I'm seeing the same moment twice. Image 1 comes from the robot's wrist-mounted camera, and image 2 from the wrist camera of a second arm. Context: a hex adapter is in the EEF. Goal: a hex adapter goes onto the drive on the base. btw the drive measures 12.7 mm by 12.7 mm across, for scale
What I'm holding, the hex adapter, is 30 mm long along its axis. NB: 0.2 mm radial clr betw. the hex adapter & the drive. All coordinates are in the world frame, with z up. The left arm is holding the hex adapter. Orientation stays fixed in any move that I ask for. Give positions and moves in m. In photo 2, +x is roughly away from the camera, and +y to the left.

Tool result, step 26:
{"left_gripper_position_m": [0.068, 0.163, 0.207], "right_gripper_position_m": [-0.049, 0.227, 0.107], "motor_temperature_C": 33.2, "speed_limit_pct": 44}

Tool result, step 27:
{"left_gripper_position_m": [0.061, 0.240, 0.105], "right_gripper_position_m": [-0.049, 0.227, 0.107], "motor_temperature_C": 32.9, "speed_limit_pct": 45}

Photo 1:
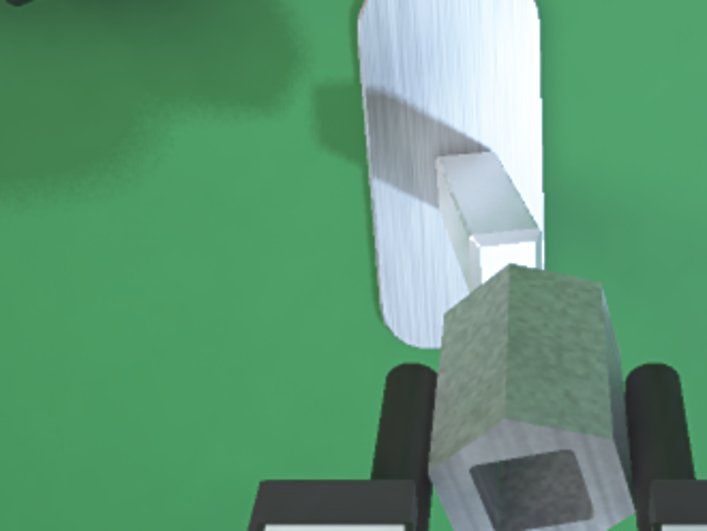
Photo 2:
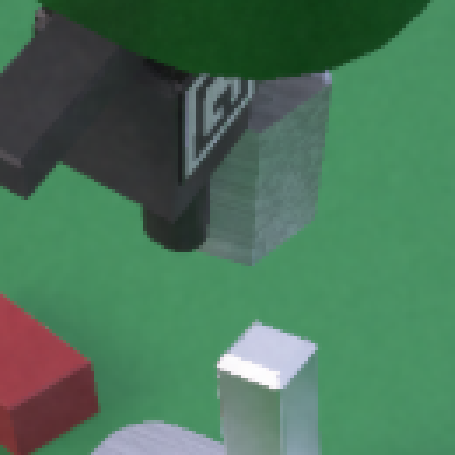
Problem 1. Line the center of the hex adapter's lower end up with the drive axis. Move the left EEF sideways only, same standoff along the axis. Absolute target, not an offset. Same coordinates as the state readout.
[0.061, 0.236, 0.105]
